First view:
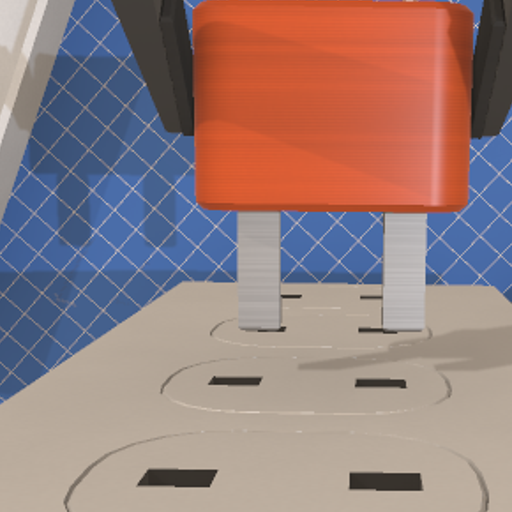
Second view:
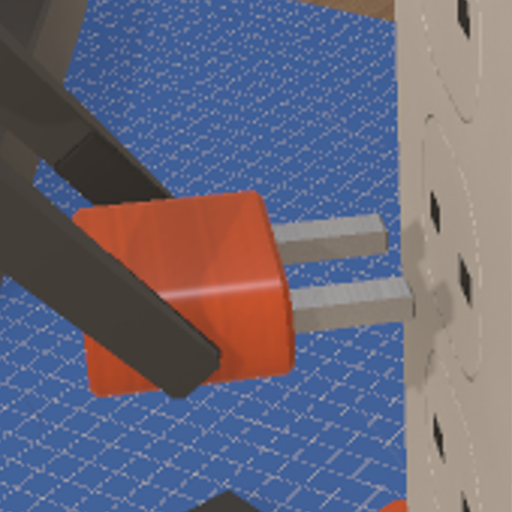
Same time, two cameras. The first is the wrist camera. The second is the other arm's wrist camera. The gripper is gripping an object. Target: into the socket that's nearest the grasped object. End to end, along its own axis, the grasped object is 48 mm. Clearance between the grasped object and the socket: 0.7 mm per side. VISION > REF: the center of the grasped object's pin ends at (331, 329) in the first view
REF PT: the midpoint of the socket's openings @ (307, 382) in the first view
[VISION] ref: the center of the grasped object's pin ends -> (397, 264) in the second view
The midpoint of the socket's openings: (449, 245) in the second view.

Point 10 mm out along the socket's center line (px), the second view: (384, 252)
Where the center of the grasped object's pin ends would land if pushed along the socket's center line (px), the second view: (445, 259)
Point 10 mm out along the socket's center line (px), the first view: (308, 317)

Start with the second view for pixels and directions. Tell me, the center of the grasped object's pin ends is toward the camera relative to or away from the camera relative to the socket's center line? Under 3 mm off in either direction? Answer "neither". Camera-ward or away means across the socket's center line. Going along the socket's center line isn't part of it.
Away

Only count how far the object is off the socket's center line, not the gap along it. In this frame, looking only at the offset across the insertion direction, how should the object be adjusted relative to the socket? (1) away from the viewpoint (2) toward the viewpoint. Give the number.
2
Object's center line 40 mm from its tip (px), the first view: (333, 62)
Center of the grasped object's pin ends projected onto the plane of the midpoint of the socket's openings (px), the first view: (331, 375)
